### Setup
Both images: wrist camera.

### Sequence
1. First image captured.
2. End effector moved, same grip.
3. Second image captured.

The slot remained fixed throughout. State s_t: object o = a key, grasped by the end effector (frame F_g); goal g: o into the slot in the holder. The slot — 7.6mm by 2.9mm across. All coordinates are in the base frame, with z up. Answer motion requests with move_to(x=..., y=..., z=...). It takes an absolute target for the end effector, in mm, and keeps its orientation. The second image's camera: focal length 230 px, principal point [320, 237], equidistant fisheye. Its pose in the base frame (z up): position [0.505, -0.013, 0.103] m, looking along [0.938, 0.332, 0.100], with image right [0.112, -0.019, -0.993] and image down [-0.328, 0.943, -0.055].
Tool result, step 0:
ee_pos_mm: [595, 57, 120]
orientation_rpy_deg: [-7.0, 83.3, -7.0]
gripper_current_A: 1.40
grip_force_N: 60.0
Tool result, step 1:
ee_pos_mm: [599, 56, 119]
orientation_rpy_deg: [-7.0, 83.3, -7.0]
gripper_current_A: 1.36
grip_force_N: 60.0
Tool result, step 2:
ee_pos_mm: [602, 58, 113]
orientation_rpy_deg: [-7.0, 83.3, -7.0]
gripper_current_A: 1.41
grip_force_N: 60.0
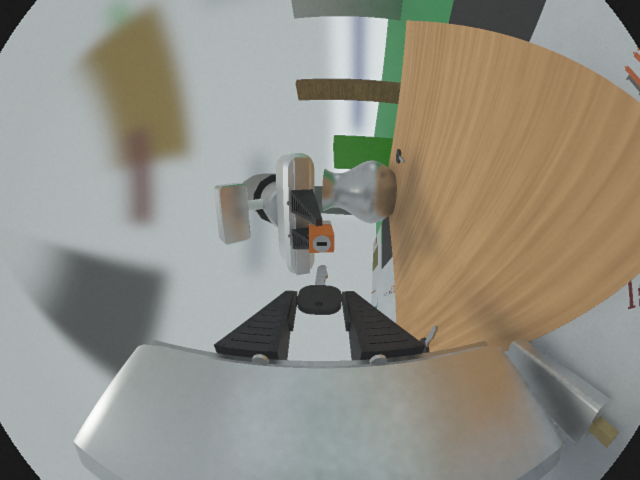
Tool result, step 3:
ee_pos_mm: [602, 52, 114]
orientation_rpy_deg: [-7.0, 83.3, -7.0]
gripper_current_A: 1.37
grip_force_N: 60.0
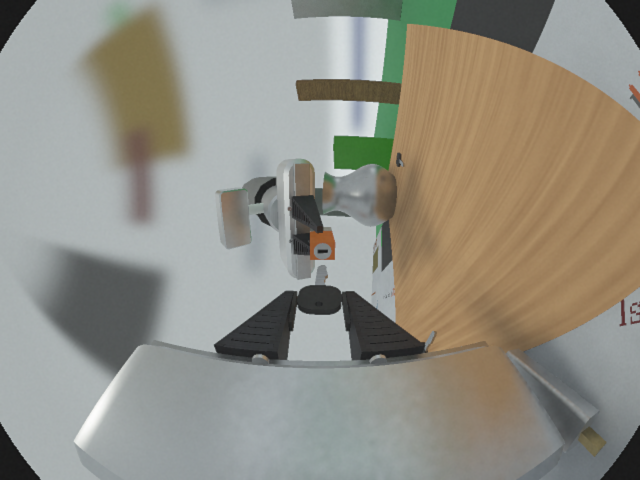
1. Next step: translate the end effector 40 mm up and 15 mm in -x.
move_to(x=587, y=52, z=154)
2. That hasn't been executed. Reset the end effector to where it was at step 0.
move_to(x=595, y=57, z=120)
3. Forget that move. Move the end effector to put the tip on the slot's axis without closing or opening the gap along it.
move_to(x=602, y=51, z=113)
